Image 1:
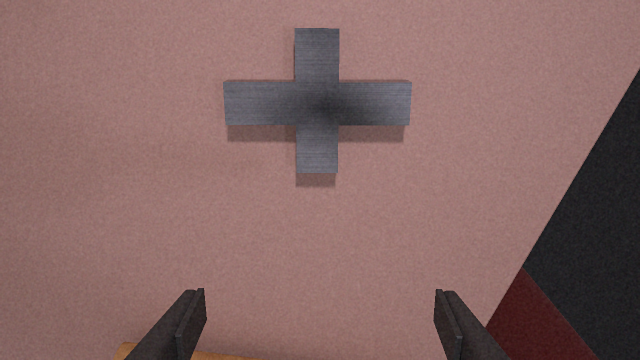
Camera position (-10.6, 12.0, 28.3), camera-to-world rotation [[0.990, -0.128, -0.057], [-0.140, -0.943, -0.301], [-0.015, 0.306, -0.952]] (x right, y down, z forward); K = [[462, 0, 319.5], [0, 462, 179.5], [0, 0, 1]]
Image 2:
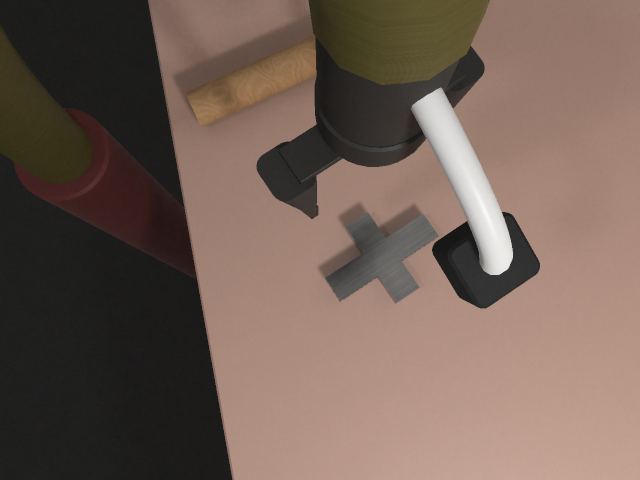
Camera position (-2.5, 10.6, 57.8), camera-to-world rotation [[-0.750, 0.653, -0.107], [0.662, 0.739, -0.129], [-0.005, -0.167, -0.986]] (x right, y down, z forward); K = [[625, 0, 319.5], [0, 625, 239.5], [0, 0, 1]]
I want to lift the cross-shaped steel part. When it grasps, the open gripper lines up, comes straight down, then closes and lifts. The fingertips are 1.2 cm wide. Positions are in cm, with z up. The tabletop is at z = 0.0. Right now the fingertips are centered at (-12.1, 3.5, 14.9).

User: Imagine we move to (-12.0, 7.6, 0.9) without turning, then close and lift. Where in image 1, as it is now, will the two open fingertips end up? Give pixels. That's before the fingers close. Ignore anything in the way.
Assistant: (252, 112) and (379, 112)

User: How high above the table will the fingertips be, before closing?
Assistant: 0.9 cm

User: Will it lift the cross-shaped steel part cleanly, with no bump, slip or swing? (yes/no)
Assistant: no

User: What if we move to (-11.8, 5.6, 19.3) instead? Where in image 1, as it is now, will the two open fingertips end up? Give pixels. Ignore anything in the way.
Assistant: (150, 330) and (482, 332)
